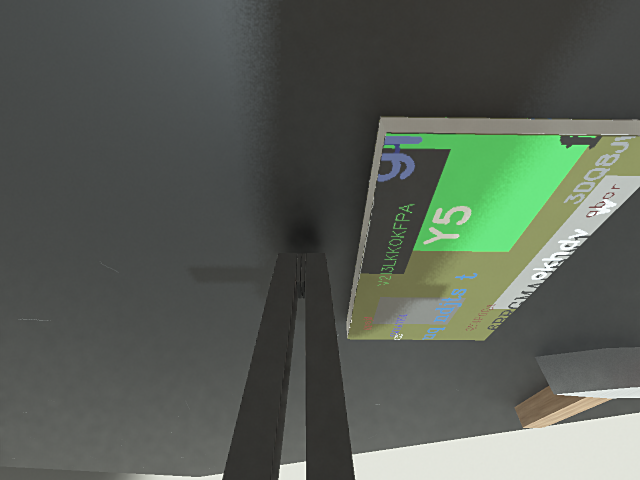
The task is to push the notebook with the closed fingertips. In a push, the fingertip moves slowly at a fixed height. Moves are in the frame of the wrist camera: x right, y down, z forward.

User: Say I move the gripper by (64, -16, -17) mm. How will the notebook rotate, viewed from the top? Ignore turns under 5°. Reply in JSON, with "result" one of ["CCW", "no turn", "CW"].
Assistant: {"result": "CW"}
